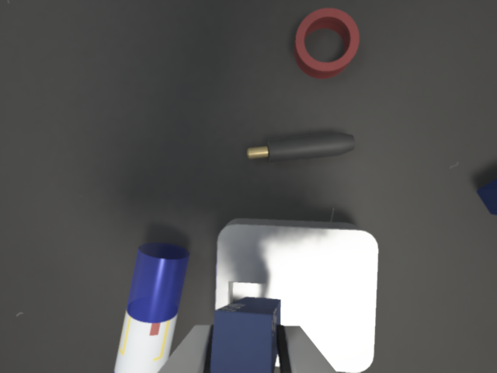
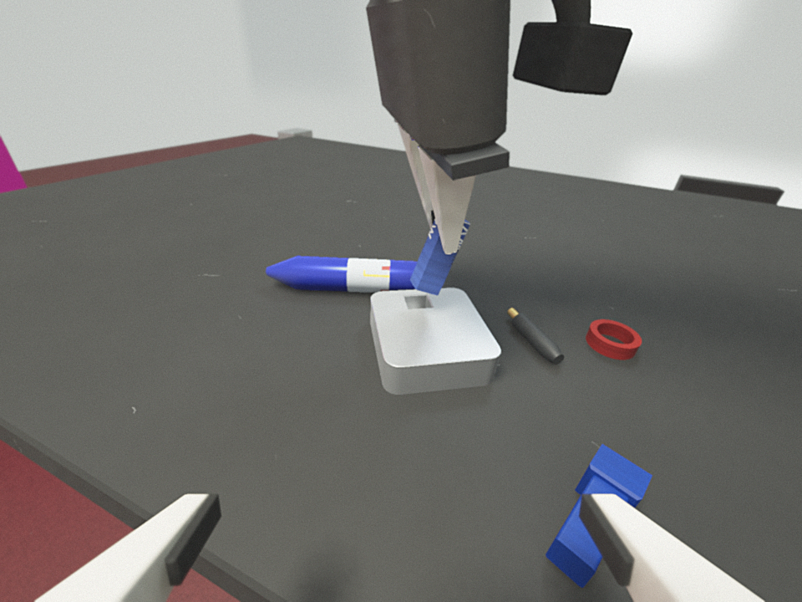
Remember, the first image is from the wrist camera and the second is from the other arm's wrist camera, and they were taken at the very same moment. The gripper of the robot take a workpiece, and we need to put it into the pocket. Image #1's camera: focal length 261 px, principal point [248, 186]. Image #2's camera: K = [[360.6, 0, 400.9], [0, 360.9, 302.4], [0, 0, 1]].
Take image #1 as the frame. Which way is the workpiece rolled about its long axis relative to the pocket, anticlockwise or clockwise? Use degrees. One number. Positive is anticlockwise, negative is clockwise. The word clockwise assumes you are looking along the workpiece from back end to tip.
1
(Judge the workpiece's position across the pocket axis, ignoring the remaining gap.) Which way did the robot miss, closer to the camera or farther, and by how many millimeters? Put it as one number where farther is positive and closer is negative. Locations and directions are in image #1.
-1 mm
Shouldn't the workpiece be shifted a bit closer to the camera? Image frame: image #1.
No
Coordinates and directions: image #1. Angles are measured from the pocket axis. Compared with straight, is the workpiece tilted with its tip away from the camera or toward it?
It's tilted with its tip away from the camera.
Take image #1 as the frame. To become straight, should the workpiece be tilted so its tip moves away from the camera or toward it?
It should be tilted so its tip moves toward the camera.
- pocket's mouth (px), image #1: [246, 300]
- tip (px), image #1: [263, 317]
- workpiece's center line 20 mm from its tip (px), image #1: [256, 326]
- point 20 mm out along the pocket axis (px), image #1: [242, 324]
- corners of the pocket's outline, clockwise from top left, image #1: [230, 282], [263, 284], [262, 318], [229, 315]
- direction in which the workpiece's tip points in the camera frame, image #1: [0.17, 0.32, 0.93]
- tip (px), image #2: [423, 288]
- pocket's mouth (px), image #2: [418, 301]
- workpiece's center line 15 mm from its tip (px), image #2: [433, 265]
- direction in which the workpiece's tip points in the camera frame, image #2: [-0.36, 0.86, 0.36]
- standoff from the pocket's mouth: 14 mm
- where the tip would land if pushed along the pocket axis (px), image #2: [421, 308]
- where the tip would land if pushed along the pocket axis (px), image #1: [263, 300]
